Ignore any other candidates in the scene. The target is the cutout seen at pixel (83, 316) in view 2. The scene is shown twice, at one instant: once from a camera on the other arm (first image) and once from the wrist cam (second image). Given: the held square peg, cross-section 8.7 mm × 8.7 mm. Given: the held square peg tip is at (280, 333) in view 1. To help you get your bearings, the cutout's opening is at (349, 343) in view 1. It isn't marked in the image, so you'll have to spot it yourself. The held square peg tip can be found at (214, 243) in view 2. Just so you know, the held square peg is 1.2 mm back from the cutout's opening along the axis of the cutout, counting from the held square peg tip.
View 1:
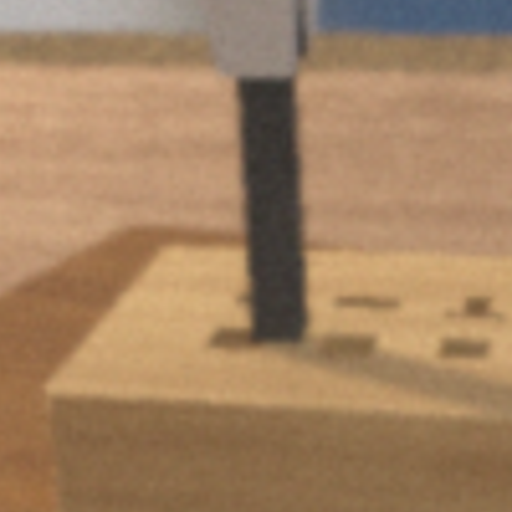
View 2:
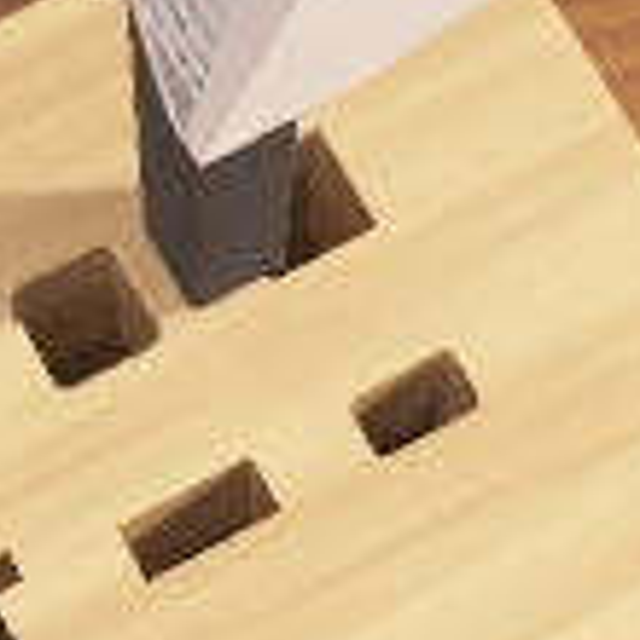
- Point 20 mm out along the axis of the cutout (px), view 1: (343, 230)
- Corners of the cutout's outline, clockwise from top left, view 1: (326, 332), (381, 334), (372, 355), (316, 353)
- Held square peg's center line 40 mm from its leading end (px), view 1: (268, 106)
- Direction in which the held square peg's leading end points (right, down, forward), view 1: [0.06, 0.98, 0.21]
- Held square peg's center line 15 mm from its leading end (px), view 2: (214, 180)
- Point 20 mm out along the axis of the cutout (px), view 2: (70, 237)
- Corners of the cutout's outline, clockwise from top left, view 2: (3, 294), (107, 239), (163, 337), (59, 393)
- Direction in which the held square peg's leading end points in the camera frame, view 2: [0.04, 0.21, 0.98]
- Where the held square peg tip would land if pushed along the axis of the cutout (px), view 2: (214, 248)
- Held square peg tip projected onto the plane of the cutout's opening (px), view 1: (280, 340)
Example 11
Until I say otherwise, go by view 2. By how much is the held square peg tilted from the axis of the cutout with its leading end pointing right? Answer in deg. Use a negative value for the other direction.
0
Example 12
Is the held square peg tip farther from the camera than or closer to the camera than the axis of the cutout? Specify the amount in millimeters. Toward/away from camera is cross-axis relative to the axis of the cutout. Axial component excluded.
Farther, 4.8 mm
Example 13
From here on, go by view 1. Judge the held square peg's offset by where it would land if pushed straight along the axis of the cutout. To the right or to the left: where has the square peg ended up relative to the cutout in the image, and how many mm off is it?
To the left, 11.5 mm
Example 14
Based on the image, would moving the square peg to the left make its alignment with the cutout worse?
Yes
